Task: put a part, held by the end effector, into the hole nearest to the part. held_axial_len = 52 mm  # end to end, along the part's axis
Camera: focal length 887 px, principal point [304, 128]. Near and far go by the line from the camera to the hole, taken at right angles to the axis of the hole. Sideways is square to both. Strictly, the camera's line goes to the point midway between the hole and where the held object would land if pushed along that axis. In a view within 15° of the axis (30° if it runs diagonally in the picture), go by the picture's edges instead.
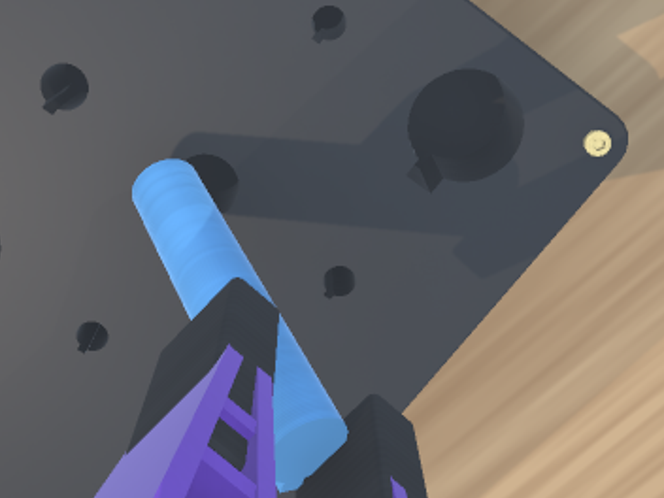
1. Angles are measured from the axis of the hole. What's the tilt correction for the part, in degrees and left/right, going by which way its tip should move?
33° right
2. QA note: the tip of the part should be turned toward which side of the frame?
Right
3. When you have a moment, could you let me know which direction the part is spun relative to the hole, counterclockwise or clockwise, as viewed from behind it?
Counterclockwise
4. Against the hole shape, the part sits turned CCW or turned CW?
CCW
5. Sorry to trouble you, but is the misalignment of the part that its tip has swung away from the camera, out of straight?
No
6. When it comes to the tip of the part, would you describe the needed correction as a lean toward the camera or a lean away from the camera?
Away
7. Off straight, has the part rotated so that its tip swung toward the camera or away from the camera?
Toward the camera
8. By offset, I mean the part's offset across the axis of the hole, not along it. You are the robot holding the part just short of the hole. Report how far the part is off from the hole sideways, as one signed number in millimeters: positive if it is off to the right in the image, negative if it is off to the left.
-6 mm
